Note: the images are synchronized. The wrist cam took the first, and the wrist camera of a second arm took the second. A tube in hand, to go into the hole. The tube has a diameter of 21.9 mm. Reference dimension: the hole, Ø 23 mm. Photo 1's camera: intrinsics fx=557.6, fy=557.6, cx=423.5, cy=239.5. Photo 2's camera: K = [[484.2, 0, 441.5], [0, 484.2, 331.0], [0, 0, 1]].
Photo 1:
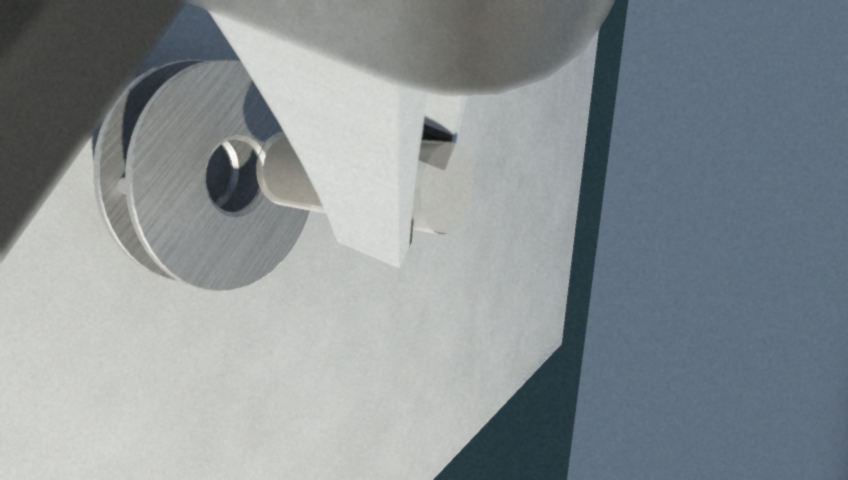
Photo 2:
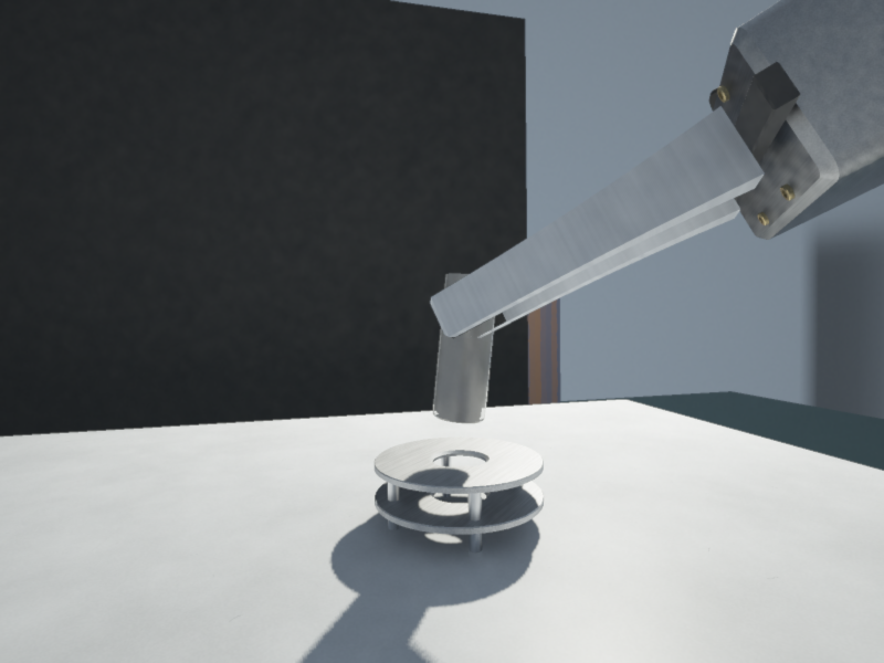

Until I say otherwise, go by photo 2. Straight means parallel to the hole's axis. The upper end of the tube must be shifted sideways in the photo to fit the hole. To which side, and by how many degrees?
Left, 6.2°
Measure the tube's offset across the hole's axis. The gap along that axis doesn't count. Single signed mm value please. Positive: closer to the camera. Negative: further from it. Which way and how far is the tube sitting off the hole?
4.5
